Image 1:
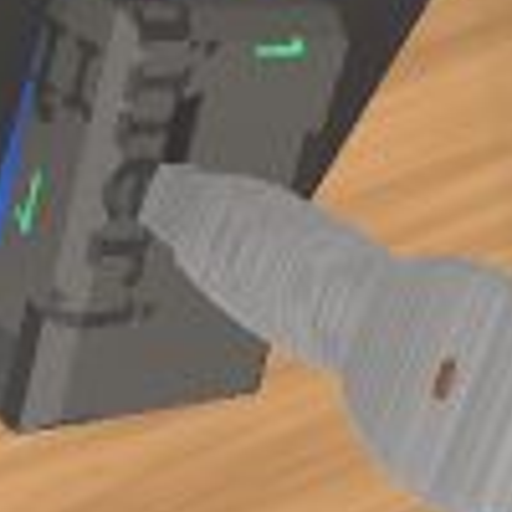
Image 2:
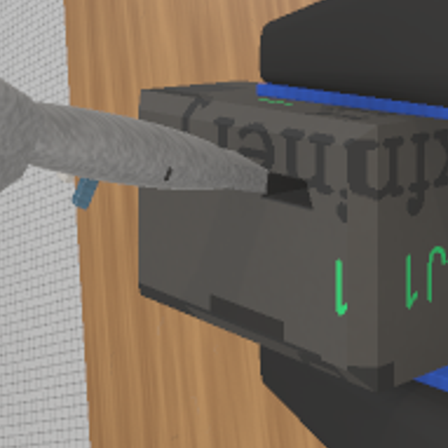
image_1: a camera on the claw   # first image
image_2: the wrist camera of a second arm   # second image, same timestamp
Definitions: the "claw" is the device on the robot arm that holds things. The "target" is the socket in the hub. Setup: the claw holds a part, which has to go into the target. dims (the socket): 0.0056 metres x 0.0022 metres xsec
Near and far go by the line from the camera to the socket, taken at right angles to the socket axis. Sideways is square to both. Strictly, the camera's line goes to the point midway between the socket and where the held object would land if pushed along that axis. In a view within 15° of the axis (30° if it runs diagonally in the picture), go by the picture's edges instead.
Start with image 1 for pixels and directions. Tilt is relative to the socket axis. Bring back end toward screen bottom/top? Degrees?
Toward screen bottom, 2°

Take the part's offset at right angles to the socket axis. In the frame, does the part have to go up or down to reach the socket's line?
It has to go up in the frame.

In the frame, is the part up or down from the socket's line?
It's down from the line in the frame.

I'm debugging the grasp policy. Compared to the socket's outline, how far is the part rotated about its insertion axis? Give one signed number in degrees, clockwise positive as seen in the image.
17°

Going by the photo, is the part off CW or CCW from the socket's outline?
It's off 17° CW.

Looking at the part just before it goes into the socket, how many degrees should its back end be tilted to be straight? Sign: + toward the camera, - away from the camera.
-17°

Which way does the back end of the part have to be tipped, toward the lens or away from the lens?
Away from the lens
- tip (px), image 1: [160, 195]
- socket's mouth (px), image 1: [181, 133]
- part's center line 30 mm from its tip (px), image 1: [406, 338]
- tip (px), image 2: [248, 170]
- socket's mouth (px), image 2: [286, 189]
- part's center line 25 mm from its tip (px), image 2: [46, 136]
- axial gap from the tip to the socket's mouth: 0.5 mm
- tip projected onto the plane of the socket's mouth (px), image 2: [252, 169]
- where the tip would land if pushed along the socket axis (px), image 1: [154, 191]

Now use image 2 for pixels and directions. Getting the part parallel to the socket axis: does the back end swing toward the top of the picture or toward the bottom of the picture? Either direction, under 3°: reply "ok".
down
